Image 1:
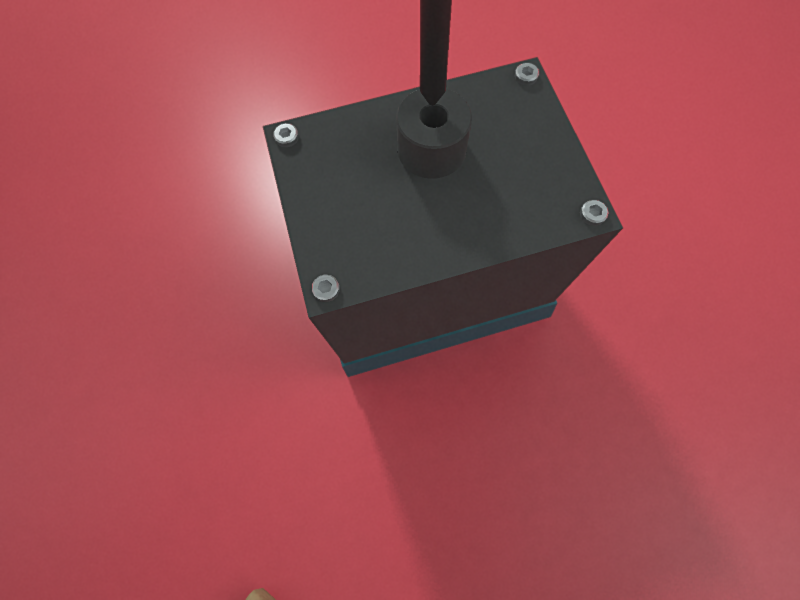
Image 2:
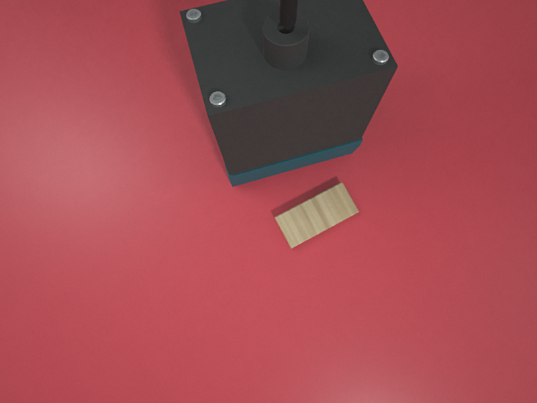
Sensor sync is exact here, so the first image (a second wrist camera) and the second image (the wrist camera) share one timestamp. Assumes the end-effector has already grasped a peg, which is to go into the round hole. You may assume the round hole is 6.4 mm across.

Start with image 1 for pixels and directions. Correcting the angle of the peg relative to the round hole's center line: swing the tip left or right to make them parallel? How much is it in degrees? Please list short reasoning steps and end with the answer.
Tip at (432, 102)
20 mm back along its center line: (435, 12)
If it were straight, that would be at (436, 22)
The difference has a component of 1.9 px left
At about 5.32 px/mm, that's 1.9 / 5.32 = 0.4 mm
Its back end leans asin(0.4 / 20) = 1° that way, so its tip points right
Answer: 1° left
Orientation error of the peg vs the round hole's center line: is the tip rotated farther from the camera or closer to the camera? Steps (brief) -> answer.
If it were straight, the peg would be seen about 43° from end-on
It's seen about 51° from end-on
Its back end leans 51 - 43 = 8° farther from the camera, so its tip points closer to the camera
Answer: closer
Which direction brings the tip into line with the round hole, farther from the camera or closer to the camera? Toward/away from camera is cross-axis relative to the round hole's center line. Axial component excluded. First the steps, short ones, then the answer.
Image 1: tip at (432, 102), round hole at (434, 115)
Image 2: tip at (287, 27), round hole at (286, 26)
Let g be the gap along the axis, d the offset away from image 1's camera, and s the offset to the right in image 1
s ≈ -0.6 mm
In image 1 it looks 2.8 mm out along the axis: 0.66 g + 0.75 d = 2.8
In image 2 it looks -0.4 mm out along the axis: 0.75 g - 0.66 d + 0.02 s = -0.4
Solving: g = 1.6 mm, d = 2.4 mm
Answer: closer
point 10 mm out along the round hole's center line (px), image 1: (436, 81)
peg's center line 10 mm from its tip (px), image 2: (288, 4)
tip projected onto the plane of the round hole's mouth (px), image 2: (287, 31)
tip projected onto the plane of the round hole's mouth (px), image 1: (432, 107)
